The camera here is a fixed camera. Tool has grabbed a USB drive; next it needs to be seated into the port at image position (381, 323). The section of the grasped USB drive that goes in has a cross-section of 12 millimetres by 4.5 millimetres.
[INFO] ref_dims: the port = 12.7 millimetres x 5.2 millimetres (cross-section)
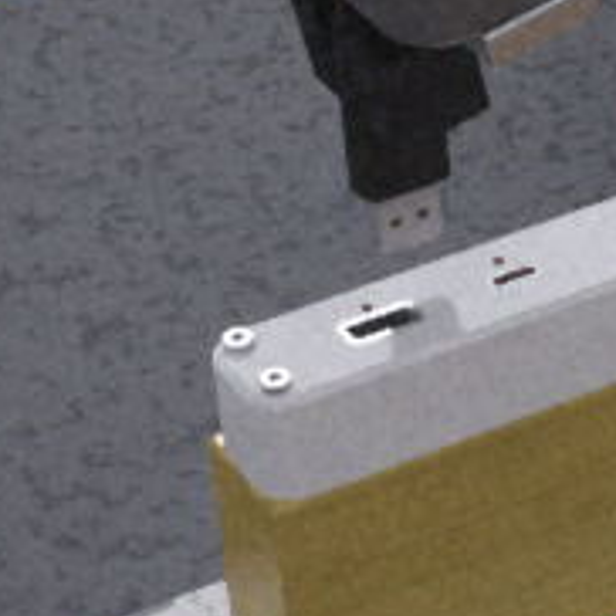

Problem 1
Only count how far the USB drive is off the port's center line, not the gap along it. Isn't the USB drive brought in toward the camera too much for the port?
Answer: No

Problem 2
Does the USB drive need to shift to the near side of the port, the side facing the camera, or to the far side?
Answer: near

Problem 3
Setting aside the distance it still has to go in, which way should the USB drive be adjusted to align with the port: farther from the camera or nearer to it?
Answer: Nearer

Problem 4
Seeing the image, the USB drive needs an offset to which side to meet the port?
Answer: The left
